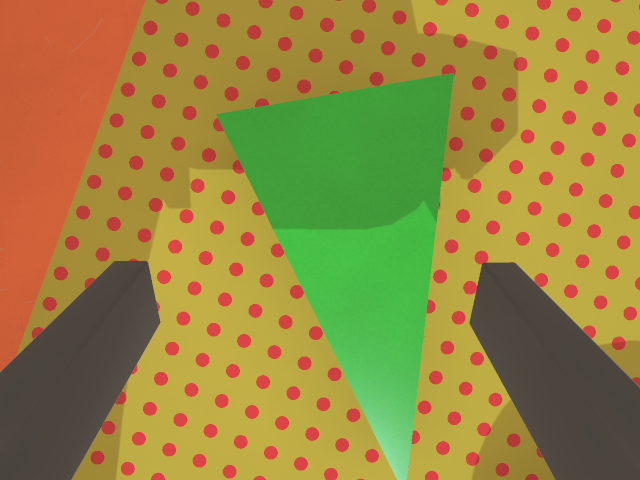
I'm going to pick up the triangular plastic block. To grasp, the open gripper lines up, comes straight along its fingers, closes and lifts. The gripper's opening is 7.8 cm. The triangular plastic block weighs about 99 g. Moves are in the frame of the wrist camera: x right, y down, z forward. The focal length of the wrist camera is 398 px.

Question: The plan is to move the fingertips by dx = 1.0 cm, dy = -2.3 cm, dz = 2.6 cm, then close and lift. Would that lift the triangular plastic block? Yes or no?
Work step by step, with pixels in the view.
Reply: Open fingertips: [221, 208] and [473, 209]
Their height above the table: 1.8 cm
Way in: clear.
The fingers overlap it by 1.4 cm from their tips.
Width at the pads: 5.4 cm
Once gripped, the pads press on it about 15° from head-on.
Weight: about 99 g
Center of mass: [354, 229]
The pads can hold that.
Answer: Yes

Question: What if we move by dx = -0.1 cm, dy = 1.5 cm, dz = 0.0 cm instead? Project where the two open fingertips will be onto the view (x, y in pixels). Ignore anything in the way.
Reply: [148, 355] and [469, 356]

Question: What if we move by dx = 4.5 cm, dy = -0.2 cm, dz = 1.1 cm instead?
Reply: [337, 281] and [625, 282]

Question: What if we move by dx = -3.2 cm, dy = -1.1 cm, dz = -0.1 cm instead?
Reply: [18, 247] and [344, 249]
